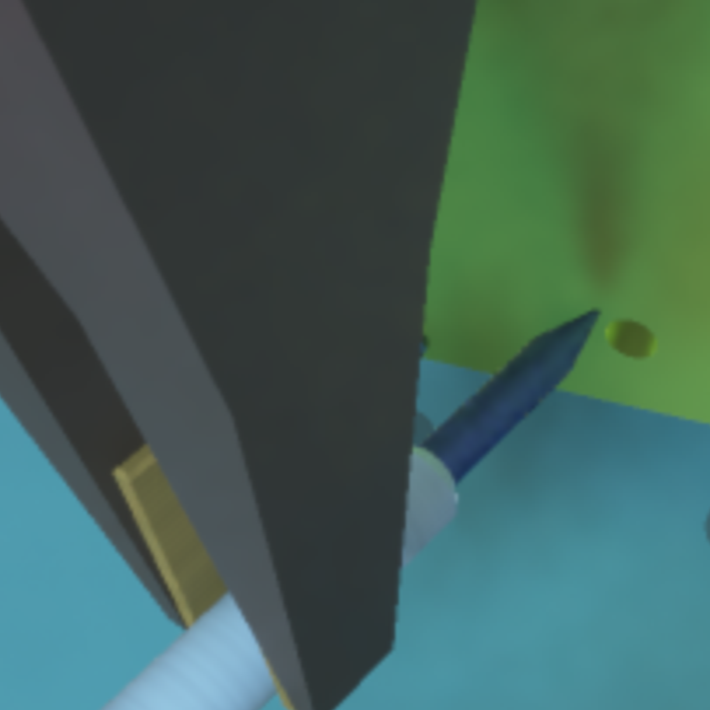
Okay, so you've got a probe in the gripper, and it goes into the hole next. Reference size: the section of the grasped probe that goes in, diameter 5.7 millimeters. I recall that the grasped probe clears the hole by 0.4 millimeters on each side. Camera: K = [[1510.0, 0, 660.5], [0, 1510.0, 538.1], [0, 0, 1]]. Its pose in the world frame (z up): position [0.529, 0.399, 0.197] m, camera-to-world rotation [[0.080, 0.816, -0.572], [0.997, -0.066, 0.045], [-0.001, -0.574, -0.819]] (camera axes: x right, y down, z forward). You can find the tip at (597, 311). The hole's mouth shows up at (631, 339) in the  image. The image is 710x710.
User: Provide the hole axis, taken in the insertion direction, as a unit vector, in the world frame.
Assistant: [-0.93, 0.36, 0.00]
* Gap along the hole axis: 1 mm

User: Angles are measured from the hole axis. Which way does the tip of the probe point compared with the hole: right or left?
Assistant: Right

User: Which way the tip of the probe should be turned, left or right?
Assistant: It should be turned to the left.

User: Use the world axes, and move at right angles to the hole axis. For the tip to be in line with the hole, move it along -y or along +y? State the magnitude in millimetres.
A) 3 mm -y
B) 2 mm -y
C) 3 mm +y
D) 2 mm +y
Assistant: C

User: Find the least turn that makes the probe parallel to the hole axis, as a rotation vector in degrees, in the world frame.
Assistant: [0, 0, 20]
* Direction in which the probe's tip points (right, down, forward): [0.59, -0.66, 0.47]

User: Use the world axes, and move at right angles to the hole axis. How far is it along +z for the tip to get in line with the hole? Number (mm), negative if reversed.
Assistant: -5
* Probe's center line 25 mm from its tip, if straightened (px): (524, 479)

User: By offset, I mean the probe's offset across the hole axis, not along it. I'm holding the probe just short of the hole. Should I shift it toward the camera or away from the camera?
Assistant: I should shift it away from the camera.

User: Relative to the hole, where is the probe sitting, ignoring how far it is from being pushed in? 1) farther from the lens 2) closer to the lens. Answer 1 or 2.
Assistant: 2
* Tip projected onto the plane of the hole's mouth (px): (601, 304)
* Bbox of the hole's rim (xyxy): [605, 319, 657, 358]
